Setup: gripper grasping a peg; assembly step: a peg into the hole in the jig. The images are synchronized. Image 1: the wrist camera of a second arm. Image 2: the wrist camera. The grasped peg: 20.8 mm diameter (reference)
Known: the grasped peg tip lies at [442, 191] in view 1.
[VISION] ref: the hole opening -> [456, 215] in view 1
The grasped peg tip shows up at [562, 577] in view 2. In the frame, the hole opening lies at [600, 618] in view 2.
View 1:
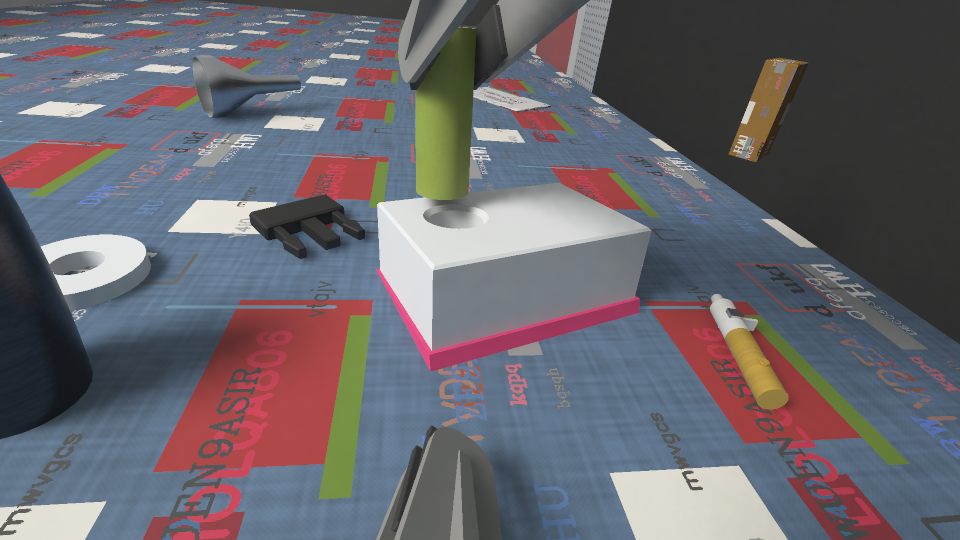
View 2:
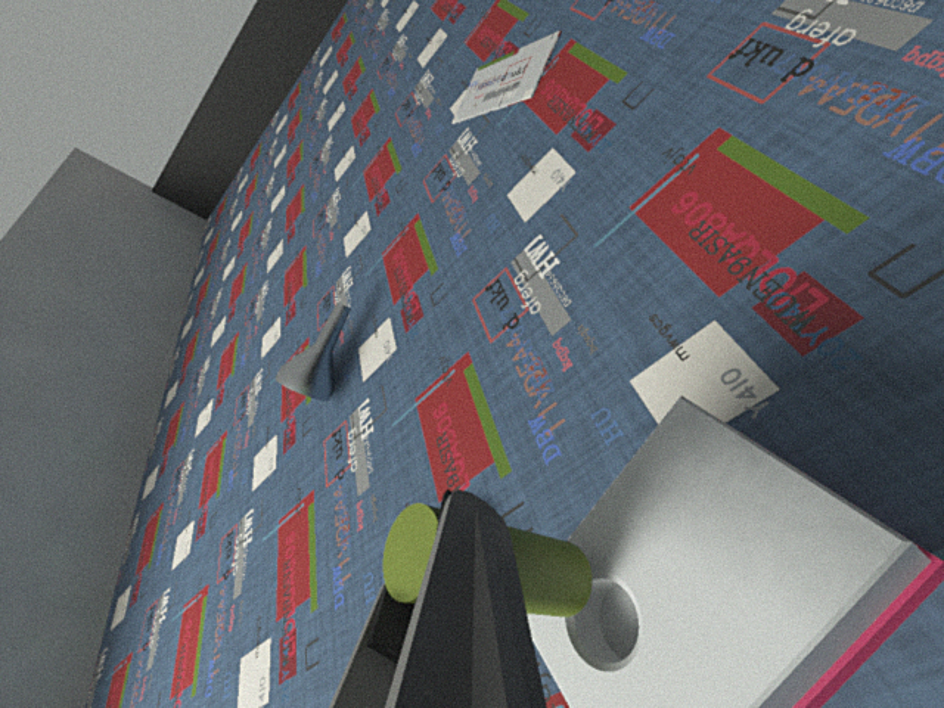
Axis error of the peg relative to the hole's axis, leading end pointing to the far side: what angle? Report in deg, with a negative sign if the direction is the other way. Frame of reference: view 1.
0
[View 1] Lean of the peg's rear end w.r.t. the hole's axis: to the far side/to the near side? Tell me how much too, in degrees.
0°
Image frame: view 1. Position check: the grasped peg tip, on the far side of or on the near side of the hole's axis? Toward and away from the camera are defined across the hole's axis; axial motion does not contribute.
Far side
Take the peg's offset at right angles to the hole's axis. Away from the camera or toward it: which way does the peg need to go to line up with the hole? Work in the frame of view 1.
toward
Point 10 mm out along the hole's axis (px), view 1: [457, 190]
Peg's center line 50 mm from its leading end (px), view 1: [445, 52]
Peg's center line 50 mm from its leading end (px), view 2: [437, 555]
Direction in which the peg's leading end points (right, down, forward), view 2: [0.71, 0.40, 0.58]
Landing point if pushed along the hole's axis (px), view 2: [572, 579]
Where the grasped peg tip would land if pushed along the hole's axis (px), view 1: [442, 203]
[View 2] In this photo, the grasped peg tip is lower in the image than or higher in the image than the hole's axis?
Higher
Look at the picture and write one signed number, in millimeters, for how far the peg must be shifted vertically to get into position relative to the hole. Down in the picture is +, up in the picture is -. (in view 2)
+9 mm
